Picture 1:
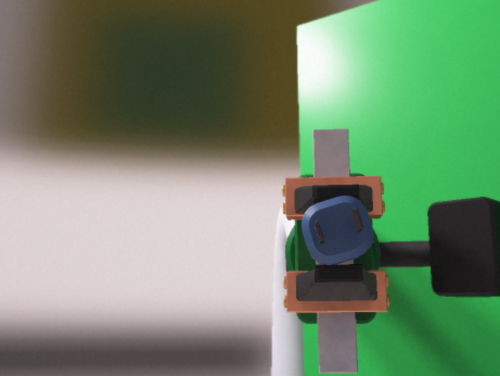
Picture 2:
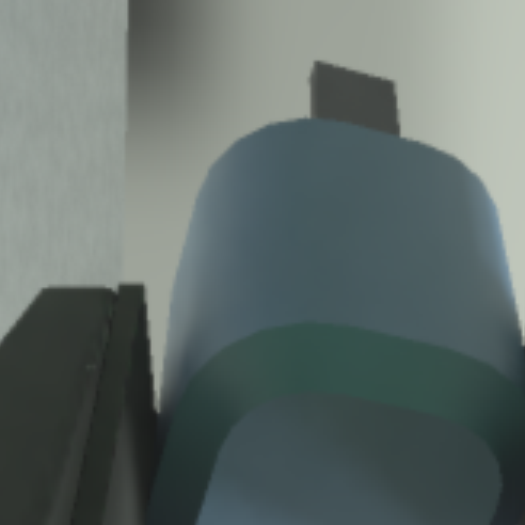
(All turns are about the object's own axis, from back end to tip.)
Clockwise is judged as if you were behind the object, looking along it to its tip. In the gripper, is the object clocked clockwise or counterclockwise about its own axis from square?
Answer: clockwise
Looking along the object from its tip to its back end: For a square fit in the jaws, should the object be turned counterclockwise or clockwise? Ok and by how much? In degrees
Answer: 16.3° clockwise
